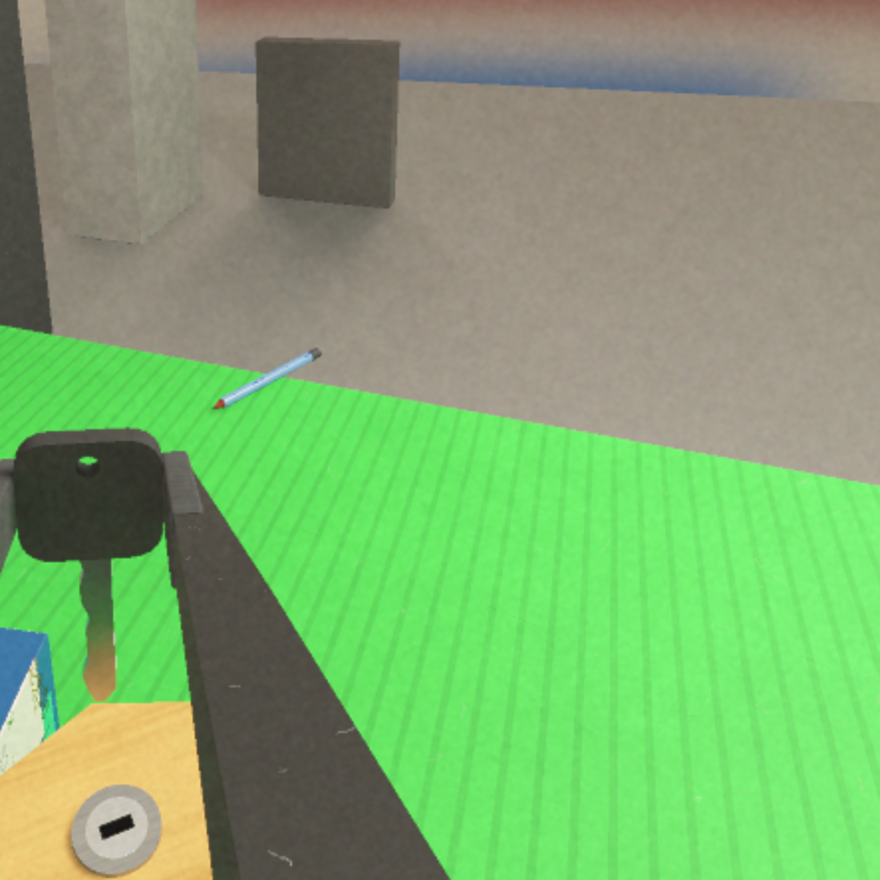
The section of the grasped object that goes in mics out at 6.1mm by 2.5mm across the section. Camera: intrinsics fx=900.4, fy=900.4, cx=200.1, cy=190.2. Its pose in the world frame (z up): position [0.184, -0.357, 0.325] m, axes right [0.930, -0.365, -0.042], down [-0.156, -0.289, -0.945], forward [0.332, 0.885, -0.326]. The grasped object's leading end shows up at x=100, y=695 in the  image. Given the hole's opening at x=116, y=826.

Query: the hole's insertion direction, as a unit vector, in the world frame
[0.00, 0.00, -1.00]
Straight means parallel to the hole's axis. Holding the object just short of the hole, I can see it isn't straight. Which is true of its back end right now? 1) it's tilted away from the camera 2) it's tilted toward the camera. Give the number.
2
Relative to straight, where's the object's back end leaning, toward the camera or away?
It's leaning toward the camera.
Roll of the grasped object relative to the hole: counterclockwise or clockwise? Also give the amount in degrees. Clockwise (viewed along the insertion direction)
Clockwise, 17°
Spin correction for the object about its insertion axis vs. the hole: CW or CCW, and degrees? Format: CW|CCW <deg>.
CCW 17
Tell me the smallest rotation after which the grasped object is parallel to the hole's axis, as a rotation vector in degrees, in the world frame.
[-4, -1, 0]
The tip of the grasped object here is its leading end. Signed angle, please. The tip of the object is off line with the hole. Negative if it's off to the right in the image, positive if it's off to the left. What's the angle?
2°
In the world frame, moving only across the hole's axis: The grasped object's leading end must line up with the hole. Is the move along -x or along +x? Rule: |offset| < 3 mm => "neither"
neither
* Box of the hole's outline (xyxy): [98, 813, 135, 840]
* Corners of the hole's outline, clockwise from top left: x=98, y=826, x=130, y=813, x=135, y=827, x=102, y=840
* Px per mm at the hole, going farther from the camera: 5.0
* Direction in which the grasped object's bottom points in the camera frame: [0.00, 0.93, 0.37]
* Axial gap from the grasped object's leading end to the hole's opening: 32.6 mm
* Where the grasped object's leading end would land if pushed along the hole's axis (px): x=113, y=822
